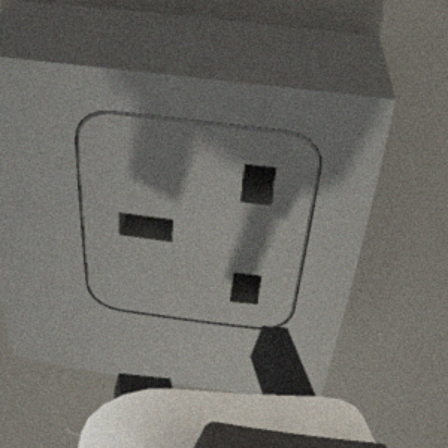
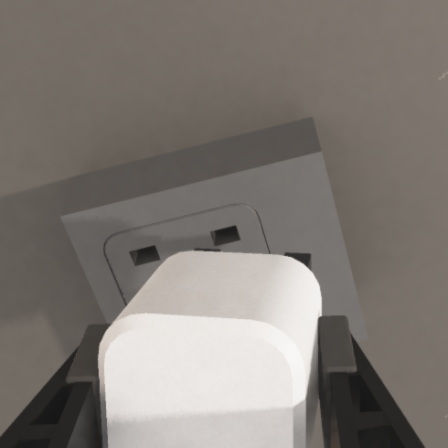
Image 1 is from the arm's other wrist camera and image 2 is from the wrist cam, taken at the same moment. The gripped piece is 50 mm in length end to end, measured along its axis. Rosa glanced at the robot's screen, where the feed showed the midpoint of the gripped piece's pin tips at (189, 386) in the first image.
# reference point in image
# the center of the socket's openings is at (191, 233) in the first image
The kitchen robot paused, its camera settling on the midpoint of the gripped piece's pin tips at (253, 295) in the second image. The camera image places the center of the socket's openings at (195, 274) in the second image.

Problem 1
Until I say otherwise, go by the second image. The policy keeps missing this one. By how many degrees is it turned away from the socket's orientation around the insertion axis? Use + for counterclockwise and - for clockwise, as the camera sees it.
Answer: -13°
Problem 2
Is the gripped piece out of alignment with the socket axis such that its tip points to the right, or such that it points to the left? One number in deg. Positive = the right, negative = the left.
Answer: 13
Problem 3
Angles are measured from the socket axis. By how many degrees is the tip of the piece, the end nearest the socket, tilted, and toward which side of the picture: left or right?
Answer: 13° to the right
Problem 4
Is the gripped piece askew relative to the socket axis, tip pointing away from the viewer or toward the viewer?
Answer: away
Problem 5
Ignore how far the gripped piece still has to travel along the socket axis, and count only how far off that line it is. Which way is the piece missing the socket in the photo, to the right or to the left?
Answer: It's missing it to the right.
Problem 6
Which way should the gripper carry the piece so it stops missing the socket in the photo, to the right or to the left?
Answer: It should carry it to the left.
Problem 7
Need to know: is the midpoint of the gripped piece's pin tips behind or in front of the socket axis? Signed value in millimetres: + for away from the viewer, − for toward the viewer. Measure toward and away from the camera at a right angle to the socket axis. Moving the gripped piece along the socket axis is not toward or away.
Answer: -7
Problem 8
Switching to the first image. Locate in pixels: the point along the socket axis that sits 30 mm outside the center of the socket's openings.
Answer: (158, 383)
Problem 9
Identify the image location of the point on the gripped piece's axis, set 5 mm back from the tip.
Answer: (194, 409)
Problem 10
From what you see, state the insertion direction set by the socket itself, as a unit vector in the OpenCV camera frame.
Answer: [0.10, -0.47, 0.88]
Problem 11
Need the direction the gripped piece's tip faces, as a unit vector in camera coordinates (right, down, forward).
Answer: [-0.19, -0.34, 0.92]
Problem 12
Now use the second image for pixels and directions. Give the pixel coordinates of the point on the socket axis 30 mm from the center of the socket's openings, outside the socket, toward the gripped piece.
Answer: (188, 355)
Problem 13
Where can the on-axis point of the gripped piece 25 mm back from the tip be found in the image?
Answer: (230, 347)
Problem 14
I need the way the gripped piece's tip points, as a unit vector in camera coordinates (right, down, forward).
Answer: [0.14, -0.15, 0.98]
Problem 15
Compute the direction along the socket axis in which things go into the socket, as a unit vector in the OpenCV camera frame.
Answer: [-0.07, -0.38, 0.92]
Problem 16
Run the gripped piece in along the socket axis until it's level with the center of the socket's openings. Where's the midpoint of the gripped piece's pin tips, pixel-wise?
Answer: (252, 251)
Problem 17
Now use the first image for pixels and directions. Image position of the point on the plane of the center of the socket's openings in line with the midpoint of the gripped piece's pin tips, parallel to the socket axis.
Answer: (203, 305)
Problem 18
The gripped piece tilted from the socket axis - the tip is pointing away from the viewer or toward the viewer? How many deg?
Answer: away, 11 deg
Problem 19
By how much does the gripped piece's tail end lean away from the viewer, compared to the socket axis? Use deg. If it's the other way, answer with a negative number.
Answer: -11
